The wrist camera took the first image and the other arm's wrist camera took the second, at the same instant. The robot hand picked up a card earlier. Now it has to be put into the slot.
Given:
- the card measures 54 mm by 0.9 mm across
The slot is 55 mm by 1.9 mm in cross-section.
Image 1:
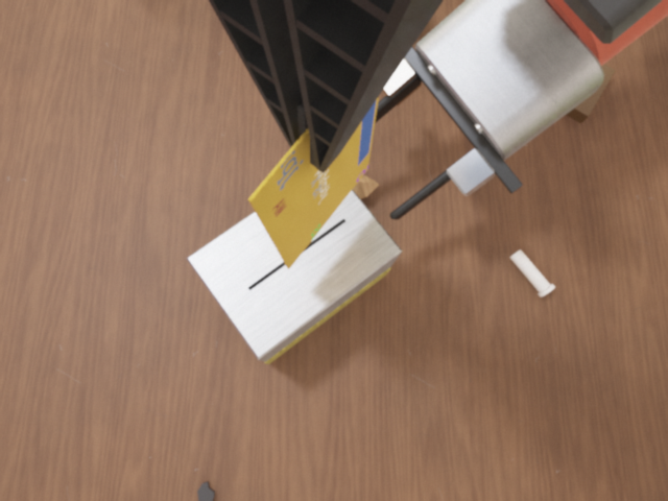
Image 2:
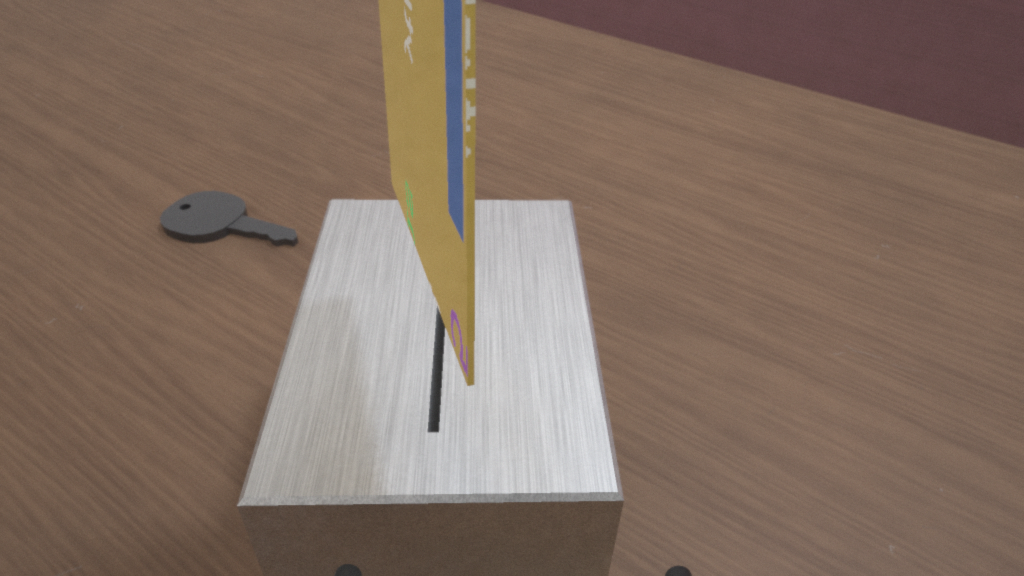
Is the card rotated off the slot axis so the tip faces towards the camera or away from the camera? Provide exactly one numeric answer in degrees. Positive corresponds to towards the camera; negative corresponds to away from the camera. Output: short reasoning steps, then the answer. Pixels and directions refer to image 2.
If it were straight, the card would be seen about 52° from end-on
It's seen about 56° from end-on
Its top leans 56 - 52 = 4° away from the camera, so its tip points towards the camera
So: 4
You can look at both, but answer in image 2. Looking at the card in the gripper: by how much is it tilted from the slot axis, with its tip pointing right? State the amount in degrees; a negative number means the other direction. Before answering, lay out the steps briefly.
Tip at (425, 266)
30 mm back along its center line: (416, 68)
If it were straight, that would be at (412, 74)
The difference has a component of 3.9 px right
At about 8.07 px/mm, that's 3.9 / 8.07 = 0.5 mm
Its top leans asin(0.5 / 30) = 1° that way, so its tip points left
So: -1
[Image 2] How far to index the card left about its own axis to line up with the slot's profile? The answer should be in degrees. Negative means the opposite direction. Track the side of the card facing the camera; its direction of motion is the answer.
15
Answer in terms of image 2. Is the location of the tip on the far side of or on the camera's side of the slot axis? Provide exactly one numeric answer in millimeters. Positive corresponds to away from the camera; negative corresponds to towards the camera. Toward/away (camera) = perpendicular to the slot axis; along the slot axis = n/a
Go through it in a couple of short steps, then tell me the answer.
Image 2: tip at (425, 266), slot at (440, 317)
Image 1: tip at (328, 217), slot at (298, 253)
Let g be the gap along the axis, d the offset away from image 2's camera, and s the offset to the right in image 2
s ≈ -2.1 mm
In image 2 it looks 7.9 mm out along the axis: 0.75 g + 0.67 d + 0.01 s = 7.9
In image 1 it looks 14.2 mm across the axis (right is positive): -0.82 d - 0.58 s = 14.2
Solving: g = 24.7 mm, d = -15.8 mm
So: -15.8
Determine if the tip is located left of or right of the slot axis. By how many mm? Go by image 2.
left, 2.1 mm
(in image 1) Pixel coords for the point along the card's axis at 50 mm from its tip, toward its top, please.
(324, 172)
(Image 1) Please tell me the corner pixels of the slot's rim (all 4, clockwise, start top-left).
(248, 286), (343, 218), (345, 221), (250, 290)
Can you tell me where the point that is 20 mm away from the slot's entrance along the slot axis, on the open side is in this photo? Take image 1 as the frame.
(296, 242)
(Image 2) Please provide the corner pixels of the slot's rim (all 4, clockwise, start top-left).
(442, 235), (450, 235), (439, 429), (427, 430)
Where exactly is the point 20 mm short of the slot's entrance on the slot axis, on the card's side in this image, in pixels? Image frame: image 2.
(436, 230)
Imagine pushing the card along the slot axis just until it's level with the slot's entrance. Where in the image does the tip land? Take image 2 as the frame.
(432, 380)
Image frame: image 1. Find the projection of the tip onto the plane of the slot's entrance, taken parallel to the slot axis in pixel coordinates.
(326, 234)
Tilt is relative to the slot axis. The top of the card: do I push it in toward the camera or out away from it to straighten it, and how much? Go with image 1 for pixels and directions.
Out away from the camera, 2 degrees
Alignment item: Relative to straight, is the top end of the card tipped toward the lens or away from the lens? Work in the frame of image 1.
The top end is tipped 2° toward the lens.
